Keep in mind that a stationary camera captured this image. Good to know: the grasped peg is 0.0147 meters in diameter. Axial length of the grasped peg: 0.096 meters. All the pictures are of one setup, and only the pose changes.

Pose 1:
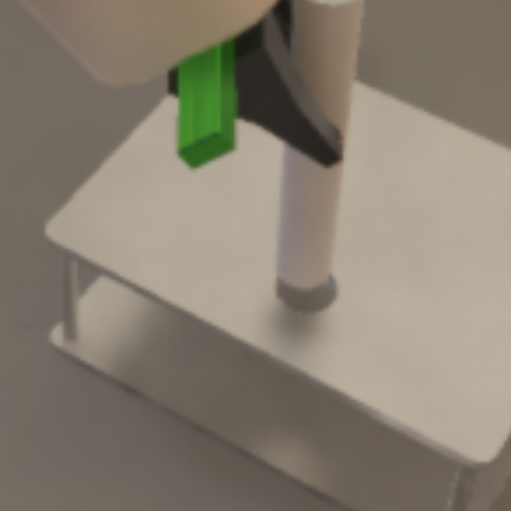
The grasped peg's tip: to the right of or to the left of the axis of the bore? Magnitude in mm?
left, 2 mm
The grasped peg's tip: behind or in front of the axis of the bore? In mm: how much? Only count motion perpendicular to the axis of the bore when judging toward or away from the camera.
in front, 2 mm
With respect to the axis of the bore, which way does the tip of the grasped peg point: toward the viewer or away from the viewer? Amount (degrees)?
away, 1 degree
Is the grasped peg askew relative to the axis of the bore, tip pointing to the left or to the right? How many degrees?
right, 2 degrees
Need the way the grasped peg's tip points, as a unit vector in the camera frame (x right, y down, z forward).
[0.00, 0.66, 0.75]

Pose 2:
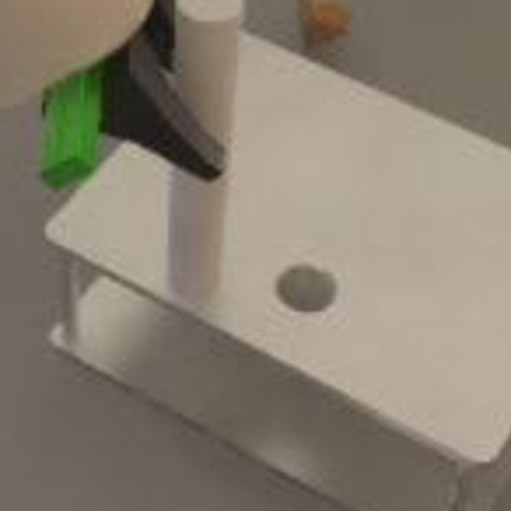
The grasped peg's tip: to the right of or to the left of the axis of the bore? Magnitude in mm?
left, 30 mm
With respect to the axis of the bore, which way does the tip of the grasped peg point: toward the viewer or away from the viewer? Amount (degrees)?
0 degrees
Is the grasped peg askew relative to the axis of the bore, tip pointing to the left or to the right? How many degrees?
0 degrees
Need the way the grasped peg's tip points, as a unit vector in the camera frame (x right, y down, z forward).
[-0.03, 0.68, 0.74]

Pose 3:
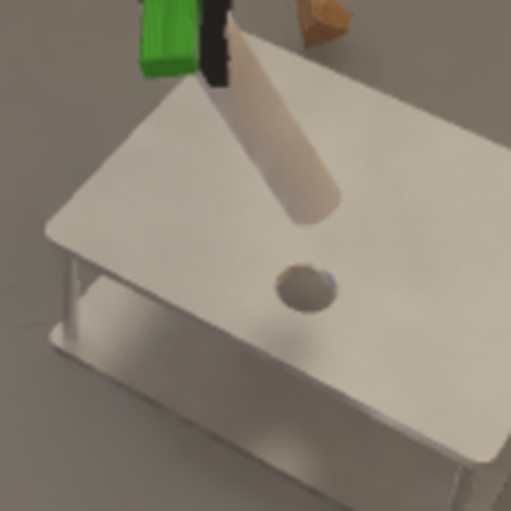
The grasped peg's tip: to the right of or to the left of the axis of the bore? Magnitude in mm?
left, 1 mm
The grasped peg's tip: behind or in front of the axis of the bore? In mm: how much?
behind, 3 mm
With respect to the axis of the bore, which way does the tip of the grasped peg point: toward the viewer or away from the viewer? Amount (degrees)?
toward, 3 degrees
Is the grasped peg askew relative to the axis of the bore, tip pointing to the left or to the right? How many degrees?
right, 32 degrees
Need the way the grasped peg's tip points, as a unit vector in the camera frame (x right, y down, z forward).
[0.49, 0.68, 0.54]
